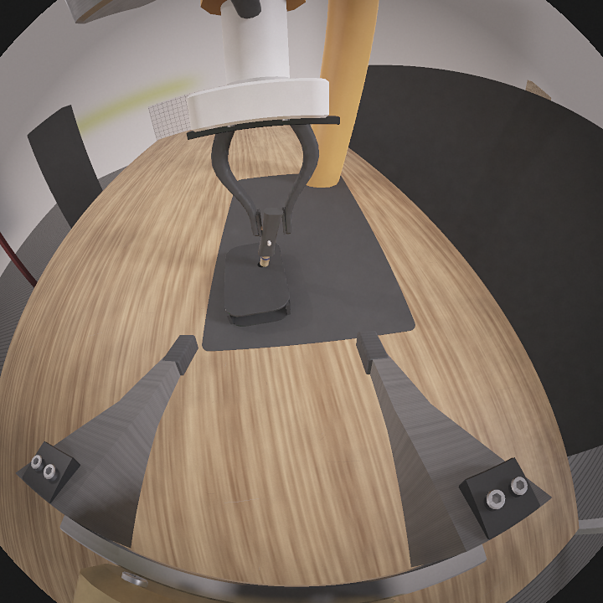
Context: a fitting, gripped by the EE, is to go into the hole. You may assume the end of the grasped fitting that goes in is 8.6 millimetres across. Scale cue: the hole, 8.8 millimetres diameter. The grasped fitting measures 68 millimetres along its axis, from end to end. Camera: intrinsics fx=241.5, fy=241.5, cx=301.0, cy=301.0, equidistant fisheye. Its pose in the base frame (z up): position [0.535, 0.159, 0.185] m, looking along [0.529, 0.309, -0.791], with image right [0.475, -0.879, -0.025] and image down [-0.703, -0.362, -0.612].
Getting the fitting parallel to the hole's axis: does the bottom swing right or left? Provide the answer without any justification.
right

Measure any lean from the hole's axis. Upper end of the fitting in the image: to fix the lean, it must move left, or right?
left

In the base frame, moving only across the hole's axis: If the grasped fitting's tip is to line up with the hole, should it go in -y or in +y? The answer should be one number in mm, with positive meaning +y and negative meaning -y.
3

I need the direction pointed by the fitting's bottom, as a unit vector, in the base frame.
[0.00, 0.28, -0.96]

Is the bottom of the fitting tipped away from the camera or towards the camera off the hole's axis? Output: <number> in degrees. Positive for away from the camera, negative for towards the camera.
11

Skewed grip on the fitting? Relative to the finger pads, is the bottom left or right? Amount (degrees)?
left, 14 degrees

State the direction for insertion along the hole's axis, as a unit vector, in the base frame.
[0.00, 0.00, -1.00]

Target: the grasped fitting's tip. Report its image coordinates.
(264, 263)

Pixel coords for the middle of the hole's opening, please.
(261, 264)

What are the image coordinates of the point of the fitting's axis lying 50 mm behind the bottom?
(270, 227)

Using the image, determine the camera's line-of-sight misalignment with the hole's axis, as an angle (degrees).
48 degrees

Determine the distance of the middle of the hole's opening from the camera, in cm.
24.7 cm

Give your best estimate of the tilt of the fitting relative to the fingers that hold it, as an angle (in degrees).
20 degrees

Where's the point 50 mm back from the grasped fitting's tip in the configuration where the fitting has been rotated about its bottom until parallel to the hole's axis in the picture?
(256, 222)

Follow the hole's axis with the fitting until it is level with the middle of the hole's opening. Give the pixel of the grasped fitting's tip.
(264, 265)
